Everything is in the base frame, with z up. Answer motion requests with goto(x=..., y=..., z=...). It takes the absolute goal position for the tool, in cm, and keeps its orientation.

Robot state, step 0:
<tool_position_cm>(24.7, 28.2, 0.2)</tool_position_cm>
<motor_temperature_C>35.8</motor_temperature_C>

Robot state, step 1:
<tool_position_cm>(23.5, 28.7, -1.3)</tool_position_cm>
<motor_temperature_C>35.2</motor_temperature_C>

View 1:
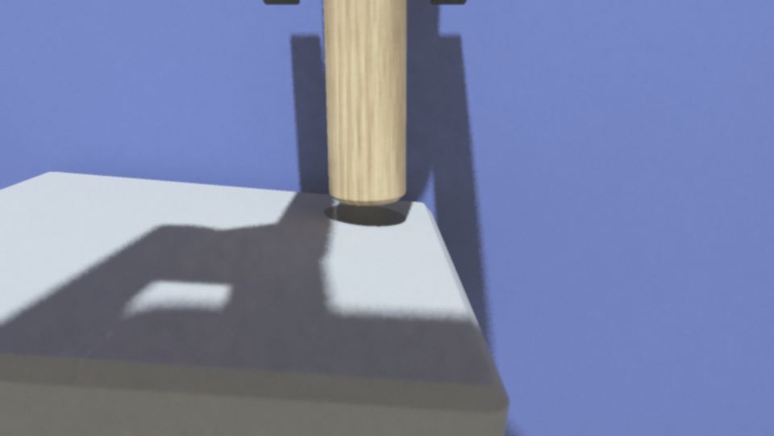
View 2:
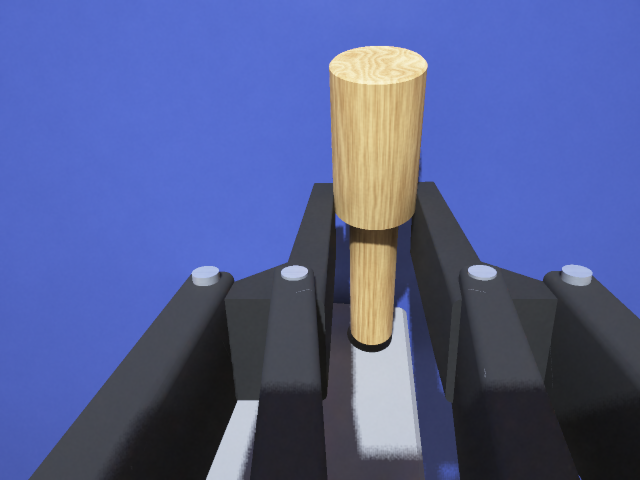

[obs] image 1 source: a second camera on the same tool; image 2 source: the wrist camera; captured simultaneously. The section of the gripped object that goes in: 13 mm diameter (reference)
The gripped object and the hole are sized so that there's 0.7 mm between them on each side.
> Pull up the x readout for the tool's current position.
23.5 cm

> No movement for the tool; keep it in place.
goto(x=23.5, y=28.7, z=-1.3)

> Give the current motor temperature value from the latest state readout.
35.2 C

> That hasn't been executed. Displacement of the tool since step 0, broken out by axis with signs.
(-1.2, 0.5, -1.5)
